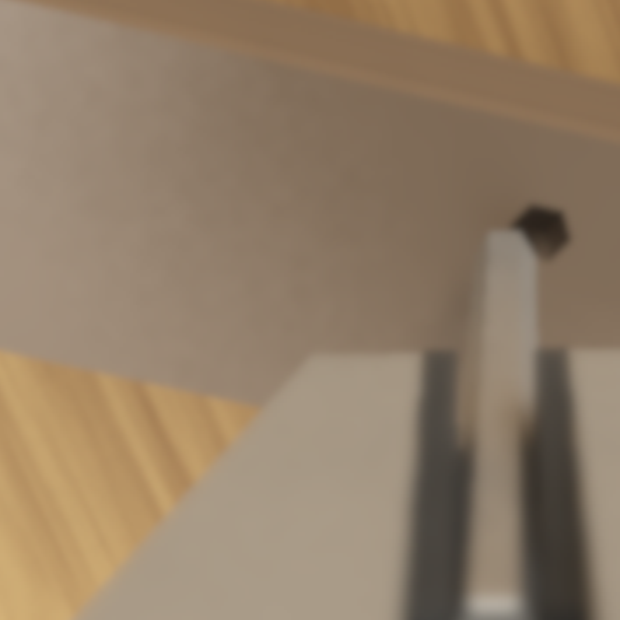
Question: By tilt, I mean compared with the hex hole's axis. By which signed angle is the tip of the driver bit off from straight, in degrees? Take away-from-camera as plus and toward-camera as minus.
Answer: +7°
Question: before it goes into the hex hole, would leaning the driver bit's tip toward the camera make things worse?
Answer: no
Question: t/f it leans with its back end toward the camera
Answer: true
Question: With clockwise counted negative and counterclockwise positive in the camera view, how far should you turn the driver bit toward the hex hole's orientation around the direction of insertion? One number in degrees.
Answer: -15°
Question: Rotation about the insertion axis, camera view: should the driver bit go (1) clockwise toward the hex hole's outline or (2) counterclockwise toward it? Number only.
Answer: 1
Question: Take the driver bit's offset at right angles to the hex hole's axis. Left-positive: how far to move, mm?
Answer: -2 mm
